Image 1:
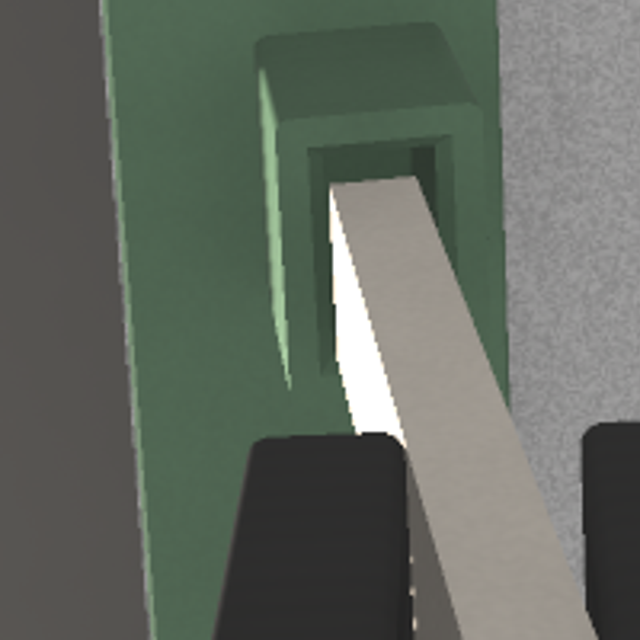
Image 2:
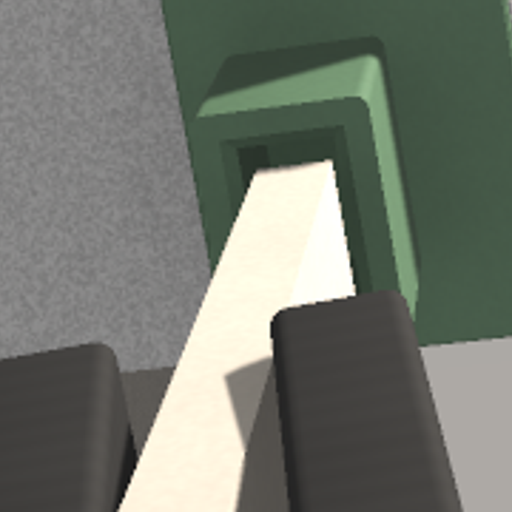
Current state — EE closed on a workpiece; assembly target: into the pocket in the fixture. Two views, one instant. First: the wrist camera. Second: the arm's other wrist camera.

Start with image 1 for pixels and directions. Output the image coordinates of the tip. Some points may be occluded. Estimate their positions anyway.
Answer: [375, 264]

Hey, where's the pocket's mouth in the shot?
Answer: [385, 256]

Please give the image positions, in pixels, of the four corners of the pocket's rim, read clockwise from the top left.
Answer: [324, 161], [437, 150], [445, 349], [334, 361]

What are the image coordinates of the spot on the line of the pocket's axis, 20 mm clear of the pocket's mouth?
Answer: [423, 370]

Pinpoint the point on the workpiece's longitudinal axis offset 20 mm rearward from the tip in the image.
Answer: [411, 380]

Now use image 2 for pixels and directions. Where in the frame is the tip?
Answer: [309, 241]

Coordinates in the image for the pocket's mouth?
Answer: [299, 237]

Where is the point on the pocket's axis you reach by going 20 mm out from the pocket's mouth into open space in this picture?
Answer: [273, 324]

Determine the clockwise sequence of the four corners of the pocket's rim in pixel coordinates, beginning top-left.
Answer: [234, 152], [332, 140], [364, 321], [267, 332]

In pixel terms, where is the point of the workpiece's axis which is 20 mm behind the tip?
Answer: [283, 330]

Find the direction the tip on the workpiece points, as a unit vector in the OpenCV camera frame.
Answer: [0.14, -0.16, 0.98]

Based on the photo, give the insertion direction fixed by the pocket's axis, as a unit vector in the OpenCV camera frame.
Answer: [0.14, -0.16, 0.98]

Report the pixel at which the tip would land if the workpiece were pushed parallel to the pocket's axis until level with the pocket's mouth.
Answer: [311, 236]

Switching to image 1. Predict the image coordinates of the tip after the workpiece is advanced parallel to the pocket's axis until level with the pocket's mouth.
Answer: [372, 257]

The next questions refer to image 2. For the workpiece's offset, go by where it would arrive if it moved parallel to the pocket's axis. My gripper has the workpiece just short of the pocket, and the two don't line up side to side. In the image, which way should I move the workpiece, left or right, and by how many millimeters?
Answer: Left, 1 mm

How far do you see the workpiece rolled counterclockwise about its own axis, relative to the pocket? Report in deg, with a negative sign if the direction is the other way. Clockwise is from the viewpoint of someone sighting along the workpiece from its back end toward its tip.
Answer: 0.0

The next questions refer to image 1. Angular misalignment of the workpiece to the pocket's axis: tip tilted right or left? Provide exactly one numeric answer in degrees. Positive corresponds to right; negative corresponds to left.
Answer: -0.1
